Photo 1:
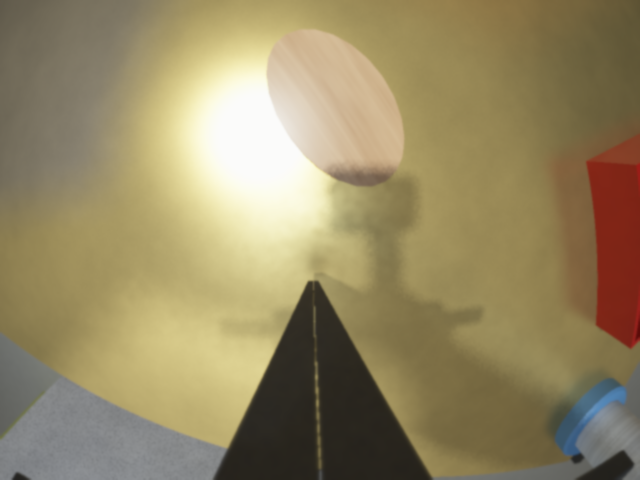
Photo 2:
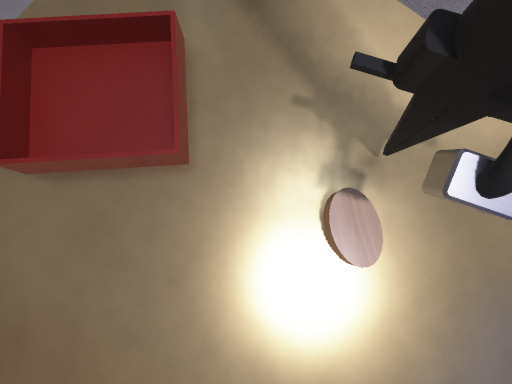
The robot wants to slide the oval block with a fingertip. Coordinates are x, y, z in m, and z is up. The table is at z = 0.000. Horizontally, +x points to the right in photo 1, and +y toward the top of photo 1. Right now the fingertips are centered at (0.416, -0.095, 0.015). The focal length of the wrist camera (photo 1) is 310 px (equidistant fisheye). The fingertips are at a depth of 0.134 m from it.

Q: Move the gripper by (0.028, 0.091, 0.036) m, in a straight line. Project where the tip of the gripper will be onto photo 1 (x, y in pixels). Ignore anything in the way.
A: (404, 42)

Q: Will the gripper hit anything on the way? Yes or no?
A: No
